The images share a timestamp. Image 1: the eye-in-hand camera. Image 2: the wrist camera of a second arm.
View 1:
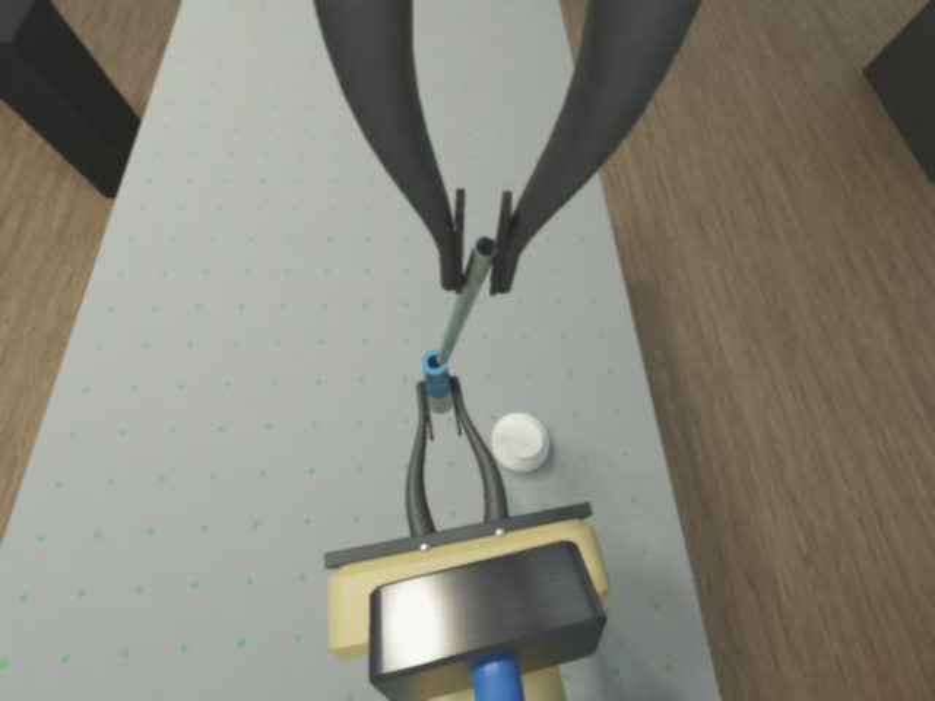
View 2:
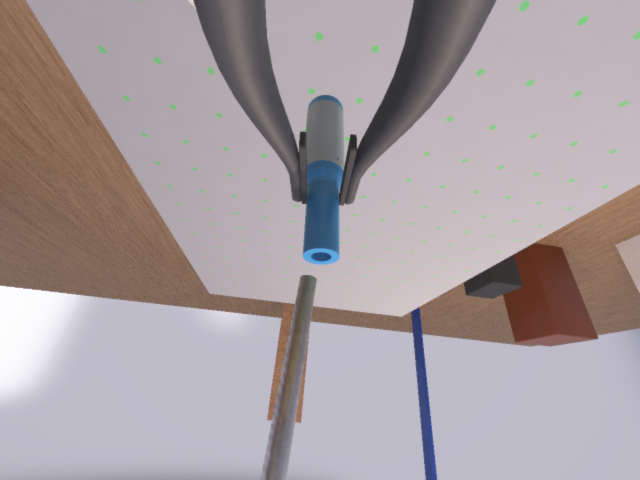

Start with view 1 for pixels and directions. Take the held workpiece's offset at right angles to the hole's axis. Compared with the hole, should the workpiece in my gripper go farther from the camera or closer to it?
It should go farther from the camera.

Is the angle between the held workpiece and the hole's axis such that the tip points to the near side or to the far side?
far side

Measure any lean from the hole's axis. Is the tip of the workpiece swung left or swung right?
It's swung left.
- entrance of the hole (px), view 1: [434, 361]
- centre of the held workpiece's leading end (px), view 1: [442, 359]
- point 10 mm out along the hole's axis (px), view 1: [433, 355]
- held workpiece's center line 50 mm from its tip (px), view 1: [455, 326]
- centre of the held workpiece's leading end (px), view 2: [308, 279]
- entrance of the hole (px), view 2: [321, 256]
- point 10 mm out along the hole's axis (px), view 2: [320, 282]
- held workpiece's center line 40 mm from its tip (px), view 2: [284, 417]
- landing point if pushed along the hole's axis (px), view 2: [309, 253]
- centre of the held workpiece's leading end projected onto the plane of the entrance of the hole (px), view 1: [443, 365]

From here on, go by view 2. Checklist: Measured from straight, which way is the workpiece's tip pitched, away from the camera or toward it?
The tip is pitched 7° away from the camera.

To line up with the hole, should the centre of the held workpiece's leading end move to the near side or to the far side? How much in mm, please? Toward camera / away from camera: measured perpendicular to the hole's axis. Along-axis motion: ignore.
far side, 3 mm

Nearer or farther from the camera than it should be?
nearer
